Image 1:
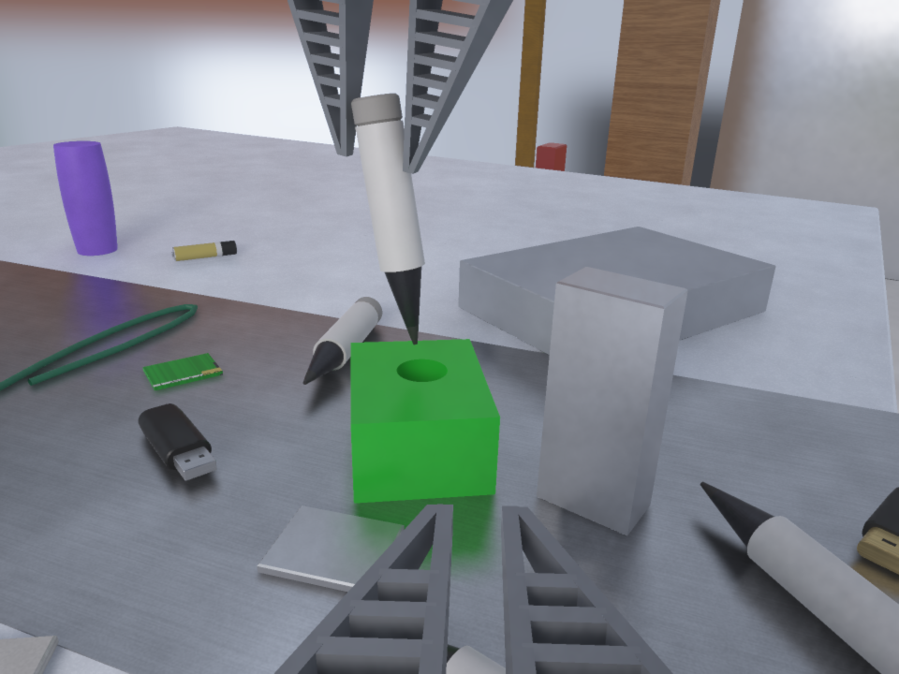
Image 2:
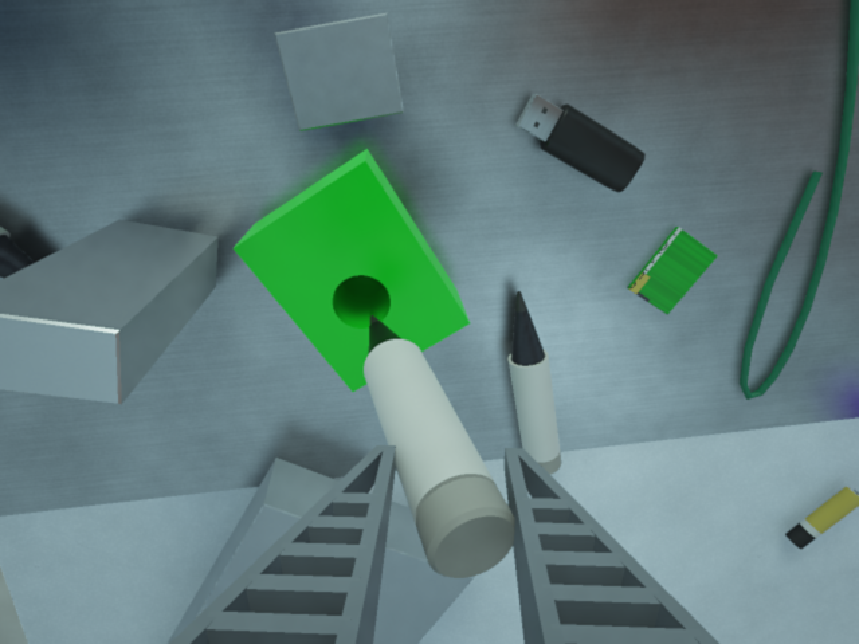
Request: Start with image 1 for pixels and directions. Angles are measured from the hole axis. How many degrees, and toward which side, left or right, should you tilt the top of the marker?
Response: 9 degrees, right

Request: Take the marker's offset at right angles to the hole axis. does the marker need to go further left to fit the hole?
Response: no

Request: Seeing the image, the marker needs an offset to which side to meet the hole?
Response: The right

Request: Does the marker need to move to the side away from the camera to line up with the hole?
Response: No

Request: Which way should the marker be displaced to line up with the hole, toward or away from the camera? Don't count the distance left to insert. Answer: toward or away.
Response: toward

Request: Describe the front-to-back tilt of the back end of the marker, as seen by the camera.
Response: Leaning away from the camera
